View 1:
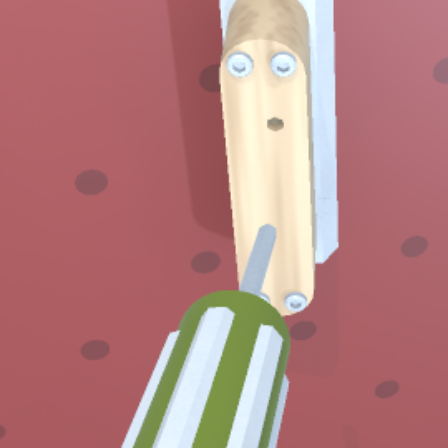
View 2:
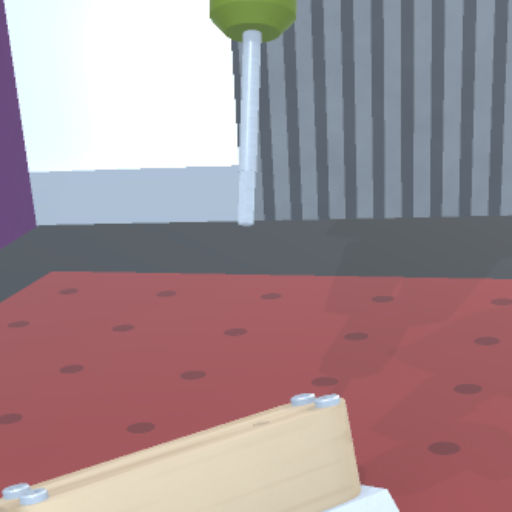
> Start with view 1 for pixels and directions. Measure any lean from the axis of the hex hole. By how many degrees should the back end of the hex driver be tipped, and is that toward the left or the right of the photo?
5°, toward the right.
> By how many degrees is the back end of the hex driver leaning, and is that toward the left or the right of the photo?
5°, toward the left.
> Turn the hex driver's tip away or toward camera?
toward
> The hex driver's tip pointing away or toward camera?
away
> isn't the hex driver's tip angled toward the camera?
no
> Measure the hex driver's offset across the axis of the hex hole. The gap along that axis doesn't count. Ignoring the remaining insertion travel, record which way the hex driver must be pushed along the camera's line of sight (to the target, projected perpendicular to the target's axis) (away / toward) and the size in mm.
Away, 4.9 mm
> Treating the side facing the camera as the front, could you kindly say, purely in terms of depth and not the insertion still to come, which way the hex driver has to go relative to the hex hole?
Toward the back
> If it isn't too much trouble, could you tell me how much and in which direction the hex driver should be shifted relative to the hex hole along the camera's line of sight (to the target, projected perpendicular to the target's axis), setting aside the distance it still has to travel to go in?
4.9 mm away from the camera
